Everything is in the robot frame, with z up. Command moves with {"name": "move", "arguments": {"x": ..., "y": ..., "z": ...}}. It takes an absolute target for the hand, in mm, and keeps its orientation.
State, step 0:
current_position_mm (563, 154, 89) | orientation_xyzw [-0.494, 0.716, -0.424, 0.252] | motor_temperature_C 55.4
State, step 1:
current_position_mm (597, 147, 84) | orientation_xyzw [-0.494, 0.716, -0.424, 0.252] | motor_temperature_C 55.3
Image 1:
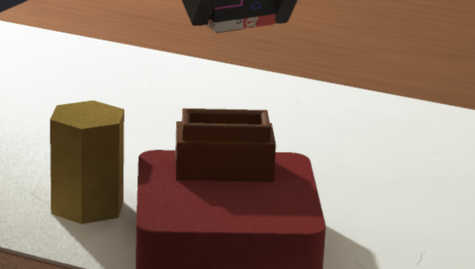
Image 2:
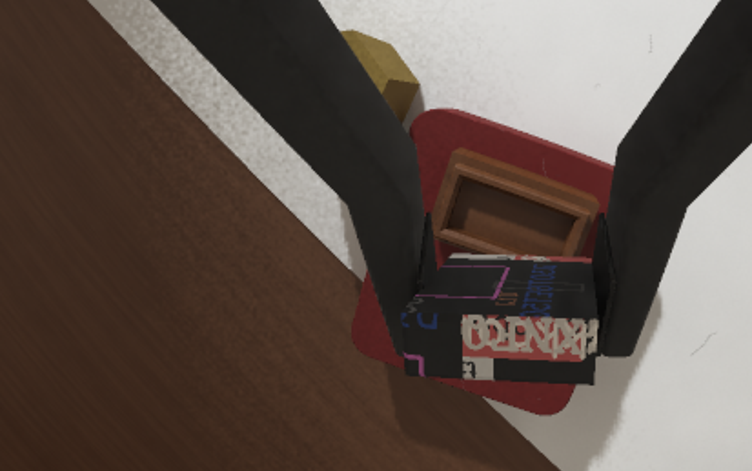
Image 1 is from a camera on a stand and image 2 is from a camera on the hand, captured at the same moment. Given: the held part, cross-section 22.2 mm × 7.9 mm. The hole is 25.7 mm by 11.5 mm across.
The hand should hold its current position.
{"name": "move", "arguments": {"x": 597, "y": 147, "z": 84}}

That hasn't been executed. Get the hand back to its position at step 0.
{"name": "move", "arguments": {"x": 563, "y": 154, "z": 89}}
